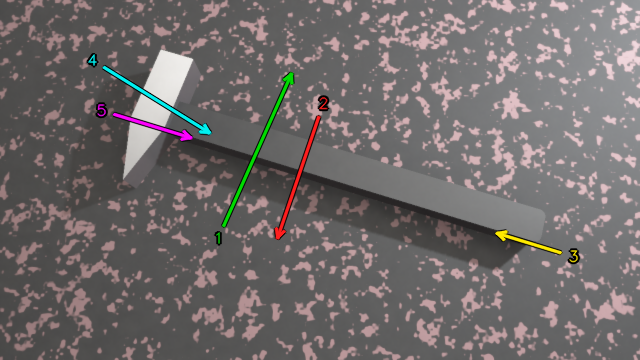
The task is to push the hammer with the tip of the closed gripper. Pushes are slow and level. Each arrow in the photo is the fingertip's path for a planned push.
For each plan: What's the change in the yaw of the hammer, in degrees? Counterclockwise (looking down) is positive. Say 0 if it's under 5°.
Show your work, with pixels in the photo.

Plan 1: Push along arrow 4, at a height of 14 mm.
Center of mass: (189, 119)
Path: (104, 67) to (209, 132)
Looking along the push, its line passes 2 mm right of the center of mass.
That leaves almost no lever to turn it.
Answer: 0
